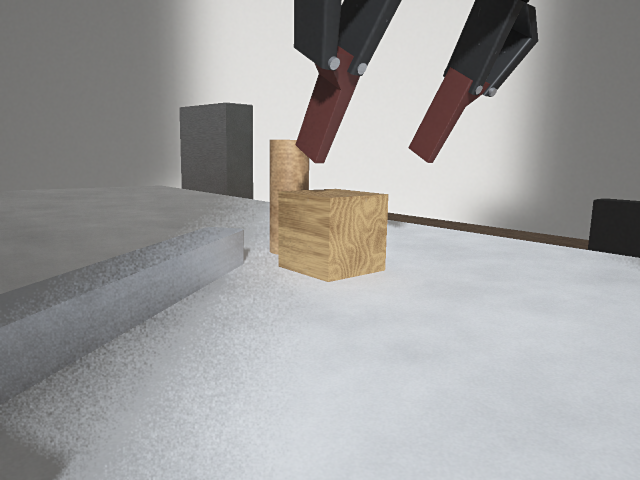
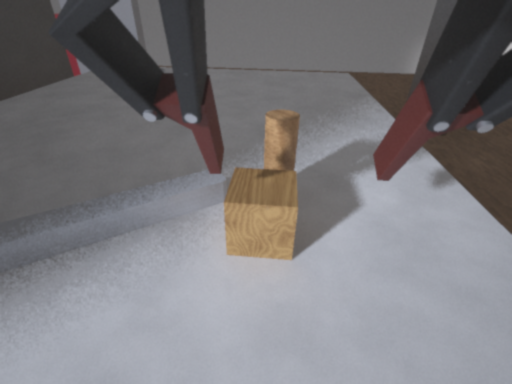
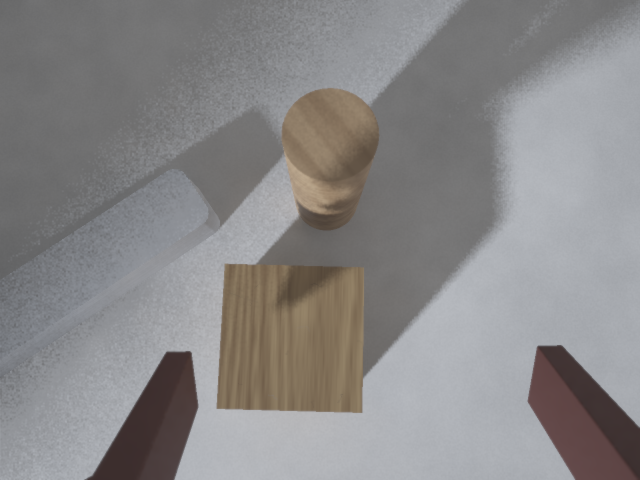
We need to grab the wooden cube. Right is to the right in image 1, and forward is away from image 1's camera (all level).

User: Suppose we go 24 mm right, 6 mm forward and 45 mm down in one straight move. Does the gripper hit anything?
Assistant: Yes.
